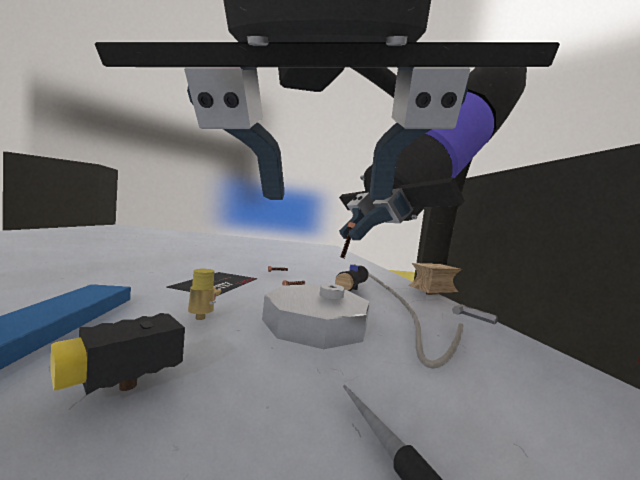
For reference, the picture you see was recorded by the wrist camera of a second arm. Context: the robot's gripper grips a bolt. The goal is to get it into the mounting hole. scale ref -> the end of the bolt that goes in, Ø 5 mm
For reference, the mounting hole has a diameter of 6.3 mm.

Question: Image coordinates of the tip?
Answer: [342, 257]
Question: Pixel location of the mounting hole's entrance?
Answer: [332, 286]
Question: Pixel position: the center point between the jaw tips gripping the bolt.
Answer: [347, 236]
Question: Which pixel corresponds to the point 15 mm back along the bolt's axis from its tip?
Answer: [348, 240]
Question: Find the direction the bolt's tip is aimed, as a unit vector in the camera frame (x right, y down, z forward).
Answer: [-0.32, 0.95, 0.01]
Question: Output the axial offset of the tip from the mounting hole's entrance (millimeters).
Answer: 26.3 mm
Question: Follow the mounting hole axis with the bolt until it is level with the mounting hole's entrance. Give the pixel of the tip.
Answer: [338, 290]
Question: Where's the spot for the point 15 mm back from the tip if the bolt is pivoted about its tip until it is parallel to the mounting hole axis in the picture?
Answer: [344, 239]
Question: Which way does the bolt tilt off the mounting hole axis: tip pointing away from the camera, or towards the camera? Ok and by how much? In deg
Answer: Hard to tell from this view: probably between 14° towards and 14° away. A closer look or another angle would help.
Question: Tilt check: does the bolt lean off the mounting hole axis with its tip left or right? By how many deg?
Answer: Left, 12°
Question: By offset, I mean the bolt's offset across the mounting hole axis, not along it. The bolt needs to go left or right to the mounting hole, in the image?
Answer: Left
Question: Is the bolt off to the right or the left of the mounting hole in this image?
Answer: The right
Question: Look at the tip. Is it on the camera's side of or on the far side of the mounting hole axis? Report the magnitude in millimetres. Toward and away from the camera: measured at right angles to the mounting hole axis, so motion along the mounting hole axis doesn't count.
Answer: Unclear from this view: somewhere between 11.0 mm to the camera's side and 3.0 mm to the far side. I'd look again from closer, or from another side.
